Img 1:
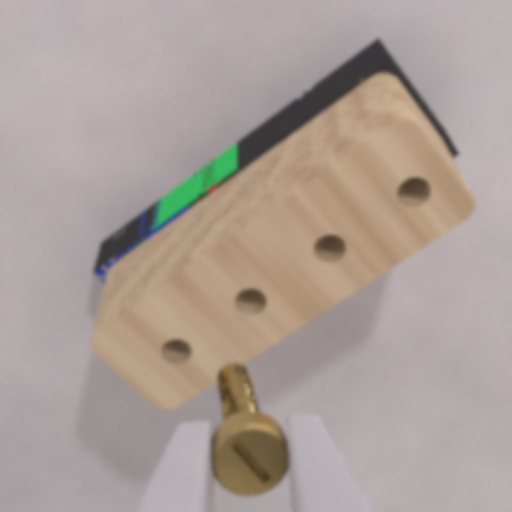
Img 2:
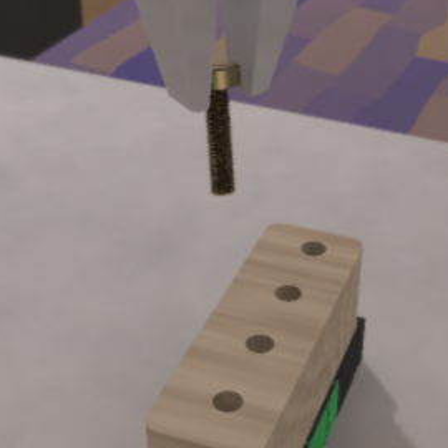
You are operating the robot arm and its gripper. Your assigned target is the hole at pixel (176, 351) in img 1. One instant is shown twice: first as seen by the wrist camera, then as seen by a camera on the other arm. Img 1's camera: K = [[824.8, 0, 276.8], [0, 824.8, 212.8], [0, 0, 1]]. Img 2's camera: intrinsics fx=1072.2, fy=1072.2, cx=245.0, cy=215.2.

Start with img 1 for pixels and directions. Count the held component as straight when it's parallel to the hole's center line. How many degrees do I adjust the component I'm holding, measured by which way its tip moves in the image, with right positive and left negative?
4°
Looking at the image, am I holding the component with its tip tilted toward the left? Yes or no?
Yes
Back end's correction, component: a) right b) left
b
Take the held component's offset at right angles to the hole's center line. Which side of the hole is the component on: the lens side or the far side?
the lens side
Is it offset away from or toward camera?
Toward
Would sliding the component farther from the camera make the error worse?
No
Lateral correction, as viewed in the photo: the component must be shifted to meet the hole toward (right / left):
Left
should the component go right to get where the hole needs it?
no
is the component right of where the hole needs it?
yes
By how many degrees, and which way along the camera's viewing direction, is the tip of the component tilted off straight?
17° away from the camera
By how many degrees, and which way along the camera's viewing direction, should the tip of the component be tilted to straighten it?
17° toward the camera
